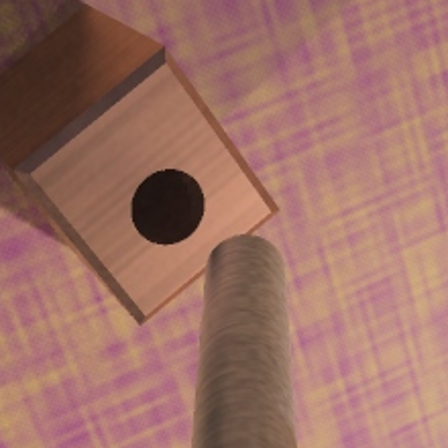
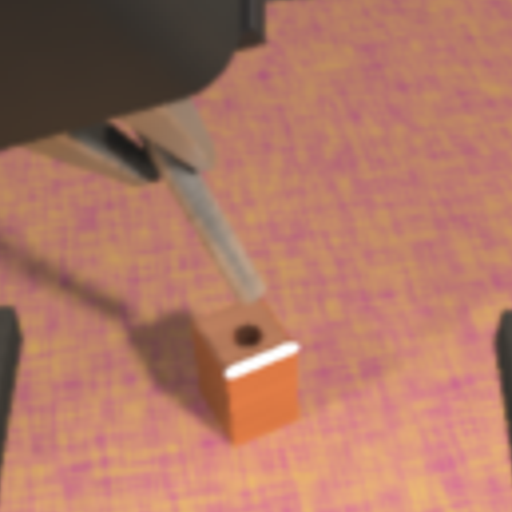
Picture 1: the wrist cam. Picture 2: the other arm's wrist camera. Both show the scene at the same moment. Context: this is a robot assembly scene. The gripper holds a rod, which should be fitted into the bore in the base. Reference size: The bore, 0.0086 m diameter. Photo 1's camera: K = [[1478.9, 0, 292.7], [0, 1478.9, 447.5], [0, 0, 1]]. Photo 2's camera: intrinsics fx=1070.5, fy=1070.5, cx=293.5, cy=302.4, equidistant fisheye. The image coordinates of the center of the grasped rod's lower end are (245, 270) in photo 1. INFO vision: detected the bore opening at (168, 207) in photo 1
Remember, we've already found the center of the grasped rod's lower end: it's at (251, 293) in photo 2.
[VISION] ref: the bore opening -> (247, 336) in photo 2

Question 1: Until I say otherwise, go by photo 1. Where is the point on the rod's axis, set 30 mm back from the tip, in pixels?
(244, 392)

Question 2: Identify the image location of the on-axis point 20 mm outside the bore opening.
(229, 258)

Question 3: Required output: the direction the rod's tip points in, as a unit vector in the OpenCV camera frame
[-0.03, -0.45, 0.89]

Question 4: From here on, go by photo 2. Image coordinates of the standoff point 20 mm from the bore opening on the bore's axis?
(244, 284)

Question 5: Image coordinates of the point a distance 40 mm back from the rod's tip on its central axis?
(184, 181)

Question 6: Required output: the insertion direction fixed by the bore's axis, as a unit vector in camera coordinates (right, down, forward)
[0.01, 0.69, 0.73]

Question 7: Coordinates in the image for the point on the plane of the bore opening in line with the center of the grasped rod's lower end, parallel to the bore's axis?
(254, 341)

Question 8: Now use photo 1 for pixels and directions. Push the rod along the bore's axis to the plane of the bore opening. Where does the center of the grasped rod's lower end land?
(186, 221)

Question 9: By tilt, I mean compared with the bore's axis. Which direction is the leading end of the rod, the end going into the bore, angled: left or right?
right

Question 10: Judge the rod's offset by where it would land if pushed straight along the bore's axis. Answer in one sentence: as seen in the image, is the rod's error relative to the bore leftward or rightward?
Its error is rightward.

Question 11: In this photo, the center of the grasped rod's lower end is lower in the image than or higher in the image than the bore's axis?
Lower

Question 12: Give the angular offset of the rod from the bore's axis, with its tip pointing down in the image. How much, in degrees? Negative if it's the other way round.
-1
